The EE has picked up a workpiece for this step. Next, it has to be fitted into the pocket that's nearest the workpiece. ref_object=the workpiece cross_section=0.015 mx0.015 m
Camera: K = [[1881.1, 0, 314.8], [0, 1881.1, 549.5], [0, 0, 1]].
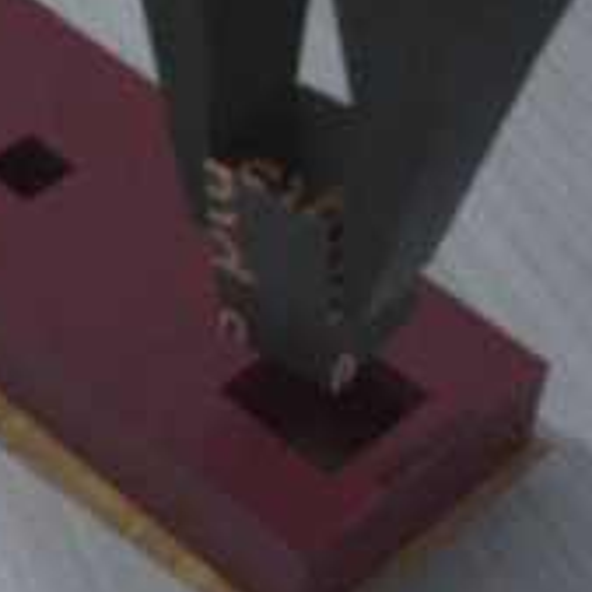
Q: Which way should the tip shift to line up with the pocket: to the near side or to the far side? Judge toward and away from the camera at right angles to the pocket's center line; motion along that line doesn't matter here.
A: Near side

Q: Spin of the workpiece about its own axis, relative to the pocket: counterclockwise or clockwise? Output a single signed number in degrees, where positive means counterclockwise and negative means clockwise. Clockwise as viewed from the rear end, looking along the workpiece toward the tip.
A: 4.7

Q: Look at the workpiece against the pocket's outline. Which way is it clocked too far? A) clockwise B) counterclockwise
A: B

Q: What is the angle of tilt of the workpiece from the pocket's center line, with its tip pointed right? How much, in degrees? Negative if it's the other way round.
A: 6.8

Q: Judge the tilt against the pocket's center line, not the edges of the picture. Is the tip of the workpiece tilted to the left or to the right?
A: The tip is tilted to the right.

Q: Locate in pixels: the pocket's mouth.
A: x=325, y=392

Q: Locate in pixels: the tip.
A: x=321, y=321

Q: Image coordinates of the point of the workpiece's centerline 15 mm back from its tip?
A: x=316, y=215

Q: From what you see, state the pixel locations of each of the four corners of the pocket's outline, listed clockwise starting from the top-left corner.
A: x=215, y=389, x=321, y=313, x=433, y=396, x=329, y=478

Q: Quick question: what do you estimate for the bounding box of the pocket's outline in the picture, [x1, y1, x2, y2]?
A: [215, 313, 433, 478]

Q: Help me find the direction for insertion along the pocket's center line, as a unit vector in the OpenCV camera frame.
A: [-0.09, 0.60, 0.80]

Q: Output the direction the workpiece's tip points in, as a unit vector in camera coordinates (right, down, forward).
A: [0.03, 0.61, 0.79]

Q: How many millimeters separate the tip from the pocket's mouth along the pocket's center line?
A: 9 mm

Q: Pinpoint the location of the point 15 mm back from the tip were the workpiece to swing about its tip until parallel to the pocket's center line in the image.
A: x=334, y=216

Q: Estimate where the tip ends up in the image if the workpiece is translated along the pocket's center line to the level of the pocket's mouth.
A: x=313, y=379

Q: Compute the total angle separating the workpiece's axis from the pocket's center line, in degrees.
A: 6.8
